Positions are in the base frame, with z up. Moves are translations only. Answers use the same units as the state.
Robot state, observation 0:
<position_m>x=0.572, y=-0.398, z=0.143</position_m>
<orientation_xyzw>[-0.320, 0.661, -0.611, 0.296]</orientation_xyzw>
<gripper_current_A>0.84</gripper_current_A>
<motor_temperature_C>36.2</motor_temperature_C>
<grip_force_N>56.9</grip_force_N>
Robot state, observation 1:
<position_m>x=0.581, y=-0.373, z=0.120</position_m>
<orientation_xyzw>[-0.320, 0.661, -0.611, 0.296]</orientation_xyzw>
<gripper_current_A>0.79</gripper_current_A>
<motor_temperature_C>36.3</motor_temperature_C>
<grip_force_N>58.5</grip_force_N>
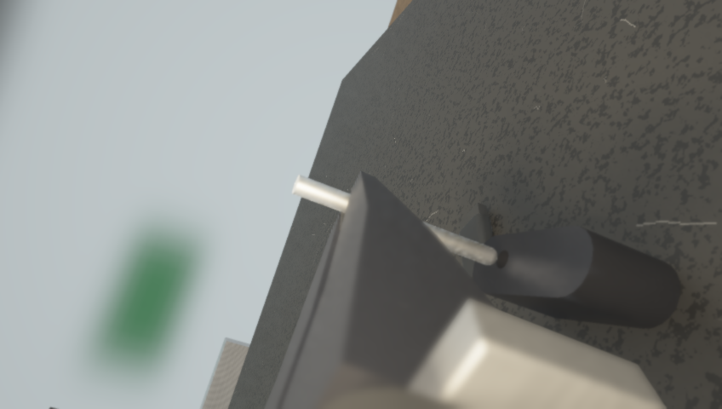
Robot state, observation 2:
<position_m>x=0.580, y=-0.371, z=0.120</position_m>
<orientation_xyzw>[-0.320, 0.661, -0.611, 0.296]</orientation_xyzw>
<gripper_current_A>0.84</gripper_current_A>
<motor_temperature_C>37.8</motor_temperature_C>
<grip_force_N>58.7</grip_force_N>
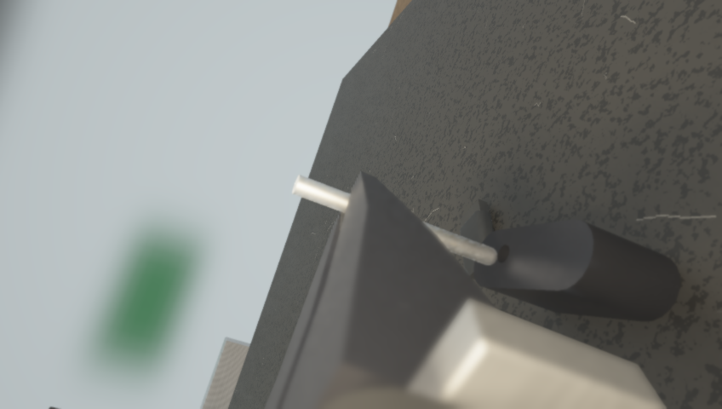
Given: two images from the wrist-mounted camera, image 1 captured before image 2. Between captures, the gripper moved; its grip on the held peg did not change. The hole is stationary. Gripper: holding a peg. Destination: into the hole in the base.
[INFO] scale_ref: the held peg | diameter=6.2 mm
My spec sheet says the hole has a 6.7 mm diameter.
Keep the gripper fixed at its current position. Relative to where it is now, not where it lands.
x=0.000, y=0.000, z=0.000

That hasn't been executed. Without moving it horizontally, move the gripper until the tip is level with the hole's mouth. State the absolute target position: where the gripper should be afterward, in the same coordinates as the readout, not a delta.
x=0.580, y=-0.371, z=0.118
